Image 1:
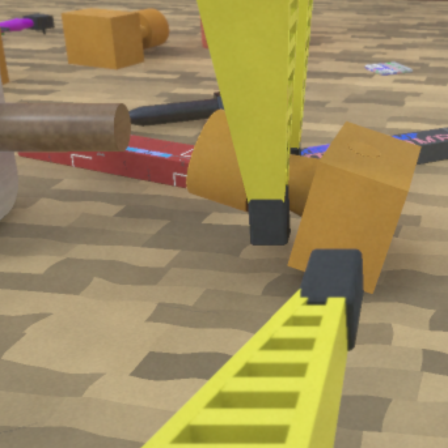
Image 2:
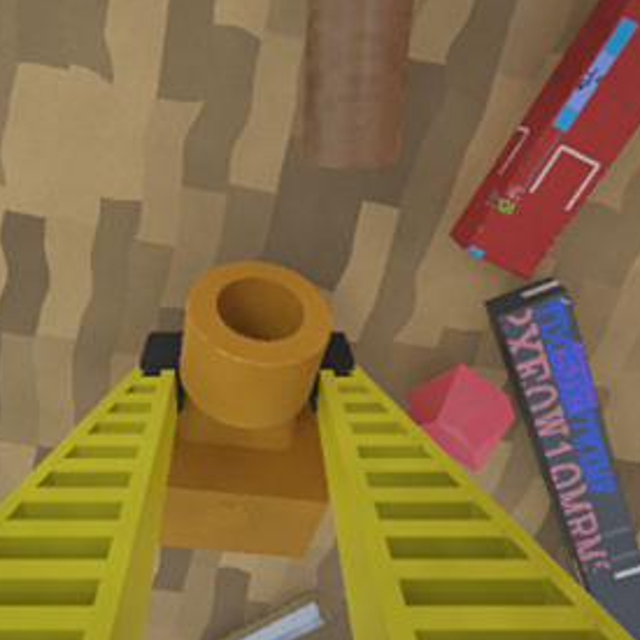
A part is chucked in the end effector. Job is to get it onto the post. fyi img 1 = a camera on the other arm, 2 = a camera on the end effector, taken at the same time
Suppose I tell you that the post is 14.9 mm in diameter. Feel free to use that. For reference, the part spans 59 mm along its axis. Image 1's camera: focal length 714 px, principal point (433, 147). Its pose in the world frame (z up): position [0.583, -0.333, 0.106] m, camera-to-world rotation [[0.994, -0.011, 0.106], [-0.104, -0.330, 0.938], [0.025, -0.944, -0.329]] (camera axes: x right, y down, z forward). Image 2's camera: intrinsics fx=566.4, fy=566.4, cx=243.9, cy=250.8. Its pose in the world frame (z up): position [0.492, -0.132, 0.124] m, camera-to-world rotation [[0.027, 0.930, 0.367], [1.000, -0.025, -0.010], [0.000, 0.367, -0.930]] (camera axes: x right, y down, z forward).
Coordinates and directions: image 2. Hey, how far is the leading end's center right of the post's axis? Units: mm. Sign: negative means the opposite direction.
-13.5
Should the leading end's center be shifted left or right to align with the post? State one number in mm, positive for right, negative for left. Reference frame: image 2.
13.5
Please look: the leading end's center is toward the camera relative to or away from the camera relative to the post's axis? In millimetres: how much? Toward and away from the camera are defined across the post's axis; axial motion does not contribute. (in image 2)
Away, 1.6 mm
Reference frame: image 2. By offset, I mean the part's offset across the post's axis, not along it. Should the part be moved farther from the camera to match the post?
No
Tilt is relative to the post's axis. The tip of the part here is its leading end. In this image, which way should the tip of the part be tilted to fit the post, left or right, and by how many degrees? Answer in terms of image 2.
Left, 10 degrees
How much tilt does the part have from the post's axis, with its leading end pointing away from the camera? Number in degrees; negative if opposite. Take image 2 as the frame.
-16
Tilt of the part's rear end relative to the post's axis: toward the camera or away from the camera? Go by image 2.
Away
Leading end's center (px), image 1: (205, 151)
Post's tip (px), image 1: (122, 127)
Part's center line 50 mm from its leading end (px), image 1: (368, 205)
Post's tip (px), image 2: (348, 158)
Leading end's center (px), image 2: (260, 307)
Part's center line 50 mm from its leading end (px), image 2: (225, 460)
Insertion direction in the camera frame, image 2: [0.00, -0.93, -0.37]
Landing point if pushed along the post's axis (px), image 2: (262, 154)
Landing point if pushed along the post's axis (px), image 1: (108, 151)
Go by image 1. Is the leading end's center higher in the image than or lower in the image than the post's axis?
Lower
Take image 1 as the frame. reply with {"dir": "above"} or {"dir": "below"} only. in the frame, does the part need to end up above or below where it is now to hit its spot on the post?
{"dir": "above"}
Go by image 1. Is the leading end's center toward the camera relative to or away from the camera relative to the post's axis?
Toward
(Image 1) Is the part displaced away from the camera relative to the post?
No
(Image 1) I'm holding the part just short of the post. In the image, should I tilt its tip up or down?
Down
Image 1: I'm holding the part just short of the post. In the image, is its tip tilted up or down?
Up
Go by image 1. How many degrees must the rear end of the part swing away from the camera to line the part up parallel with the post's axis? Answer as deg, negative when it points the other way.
3
